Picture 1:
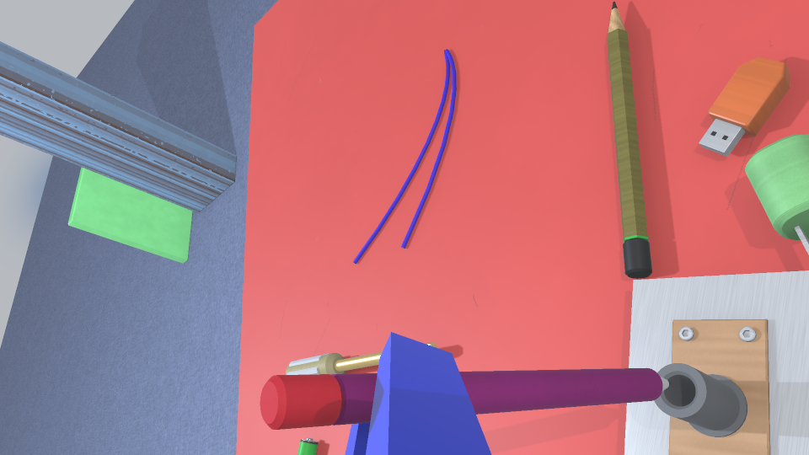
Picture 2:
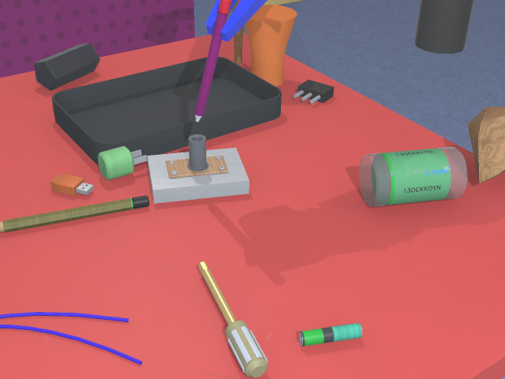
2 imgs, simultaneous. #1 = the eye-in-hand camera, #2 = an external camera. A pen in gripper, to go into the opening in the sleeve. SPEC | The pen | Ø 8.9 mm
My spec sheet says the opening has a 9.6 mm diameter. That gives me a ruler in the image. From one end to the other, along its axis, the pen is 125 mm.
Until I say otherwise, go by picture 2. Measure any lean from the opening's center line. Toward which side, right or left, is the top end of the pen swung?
right

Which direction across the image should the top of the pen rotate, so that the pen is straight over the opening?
Left

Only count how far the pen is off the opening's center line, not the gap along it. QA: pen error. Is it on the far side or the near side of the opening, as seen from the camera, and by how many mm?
Far side, 3.2 mm

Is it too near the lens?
No

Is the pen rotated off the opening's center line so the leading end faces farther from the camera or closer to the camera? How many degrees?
Farther, 6 degrees

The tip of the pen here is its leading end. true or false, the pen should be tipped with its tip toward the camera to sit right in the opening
true

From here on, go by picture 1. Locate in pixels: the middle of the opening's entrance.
(678, 389)

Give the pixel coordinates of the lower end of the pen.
(670, 383)

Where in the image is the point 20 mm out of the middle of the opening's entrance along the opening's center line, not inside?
(650, 377)

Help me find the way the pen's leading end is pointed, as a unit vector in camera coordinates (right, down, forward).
[0.80, 0.12, 0.59]

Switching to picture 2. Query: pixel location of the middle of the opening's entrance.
(197, 138)

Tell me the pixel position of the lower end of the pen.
(196, 123)

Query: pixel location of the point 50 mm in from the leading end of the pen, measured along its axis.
(207, 77)

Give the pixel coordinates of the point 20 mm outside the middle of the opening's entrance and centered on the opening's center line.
(196, 119)

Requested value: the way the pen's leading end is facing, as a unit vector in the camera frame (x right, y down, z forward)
[-0.25, 0.77, 0.59]

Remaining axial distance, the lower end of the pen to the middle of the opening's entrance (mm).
13.9 mm

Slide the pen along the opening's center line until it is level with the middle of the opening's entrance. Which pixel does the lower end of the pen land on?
(197, 136)

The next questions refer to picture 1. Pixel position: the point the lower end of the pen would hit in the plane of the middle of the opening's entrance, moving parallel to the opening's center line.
(688, 391)

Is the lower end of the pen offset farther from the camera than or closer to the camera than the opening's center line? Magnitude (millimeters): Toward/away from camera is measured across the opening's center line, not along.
Closer, 3.1 mm

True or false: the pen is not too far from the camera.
True
